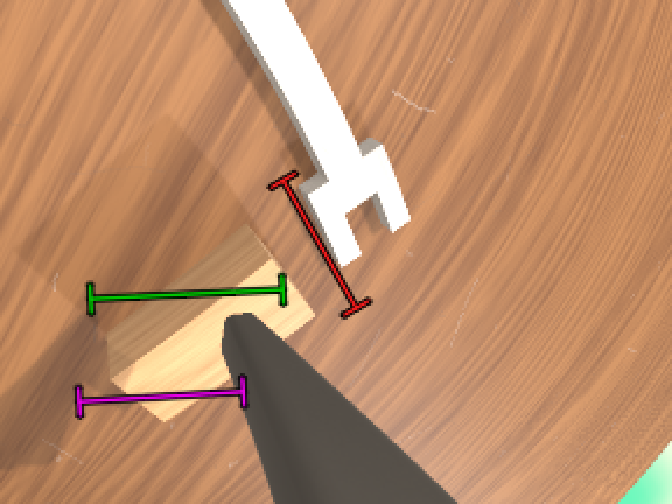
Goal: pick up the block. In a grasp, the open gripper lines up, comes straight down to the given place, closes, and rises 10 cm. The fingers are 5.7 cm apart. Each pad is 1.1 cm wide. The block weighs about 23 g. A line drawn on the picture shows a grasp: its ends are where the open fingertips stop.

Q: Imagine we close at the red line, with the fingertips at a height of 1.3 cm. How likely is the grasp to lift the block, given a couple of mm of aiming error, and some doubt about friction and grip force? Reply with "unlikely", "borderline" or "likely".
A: unlikely
